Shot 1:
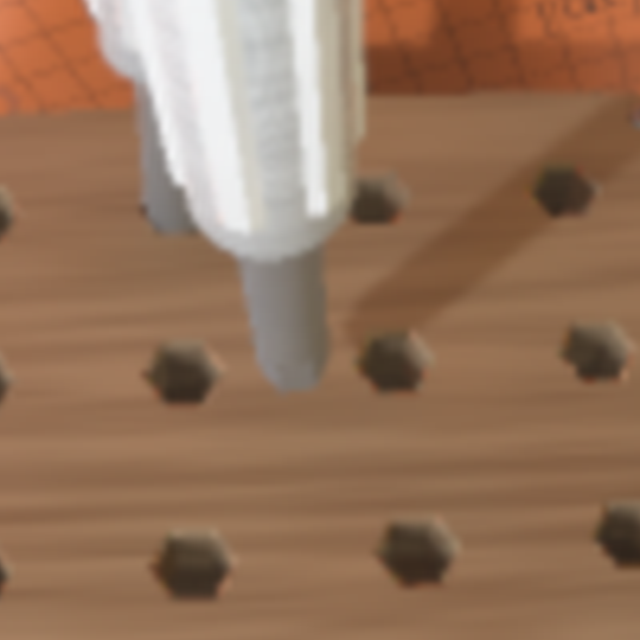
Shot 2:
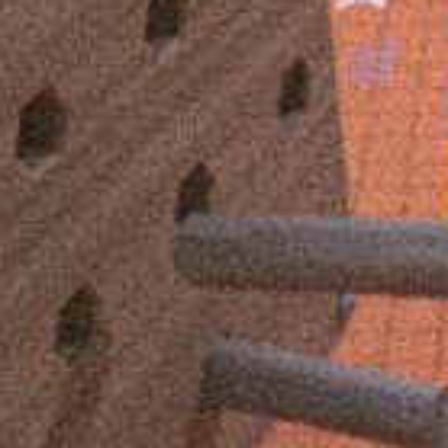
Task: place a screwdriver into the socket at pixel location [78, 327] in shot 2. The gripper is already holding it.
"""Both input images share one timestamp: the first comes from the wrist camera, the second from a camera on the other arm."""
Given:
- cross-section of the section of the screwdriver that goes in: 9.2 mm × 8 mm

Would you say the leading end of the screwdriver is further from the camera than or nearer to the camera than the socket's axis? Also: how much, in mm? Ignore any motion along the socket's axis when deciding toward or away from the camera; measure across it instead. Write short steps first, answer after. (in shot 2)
Shot 2: tip at [187, 250], socket at [78, 327]
Shot 1: tip at [294, 363], socket at [394, 361]
Let g be the gap along the axis, d the offset away from shot 2's camera, and s the offset downward in shot 2
s ≈ -11.9 mm
In shot 2 it looks 10.4 mm out along the axis: 0.87 g + 0.5 d + 0.01 s = 10.4
In shot 1 it looks -12.5 mm across the axis (right is positive): -0.89 d + 0.45 s = -12.5
Solving: g = 7.5 mm, d = 8.0 mm
Answer: Further, 8.0 mm
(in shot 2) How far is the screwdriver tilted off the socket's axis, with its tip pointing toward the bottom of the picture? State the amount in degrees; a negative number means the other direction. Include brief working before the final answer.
Tip at [187, 250]
20 mm back along its center line: [337, 255]
If it were straight, that would be at [335, 281]
The difference has a component of 25.2 px toward the top of the picture
At about 8.4 px/mm, that's 25.2 / 8.4 = 3.0 mm
Its tail end leans asin(3.0 / 20) = 9° that way, so its tip points toward the bottom of the picture
Answer: 9
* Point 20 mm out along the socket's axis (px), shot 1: [407, 279]
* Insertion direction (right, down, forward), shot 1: [-0.07, 0.53, 0.85]
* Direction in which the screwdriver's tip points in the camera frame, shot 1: [0.00, 0.41, 0.91]
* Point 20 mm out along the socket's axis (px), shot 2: [226, 361]
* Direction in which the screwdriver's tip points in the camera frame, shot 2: [-0.94, -0.02, 0.34]
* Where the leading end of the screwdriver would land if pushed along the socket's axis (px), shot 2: [134, 239]
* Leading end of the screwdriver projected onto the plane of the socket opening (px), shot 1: [293, 391]
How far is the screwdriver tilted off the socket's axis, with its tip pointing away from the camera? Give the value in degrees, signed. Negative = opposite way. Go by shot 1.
8
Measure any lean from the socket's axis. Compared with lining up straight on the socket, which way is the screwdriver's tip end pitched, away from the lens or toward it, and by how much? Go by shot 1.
Away from the lens, 8°
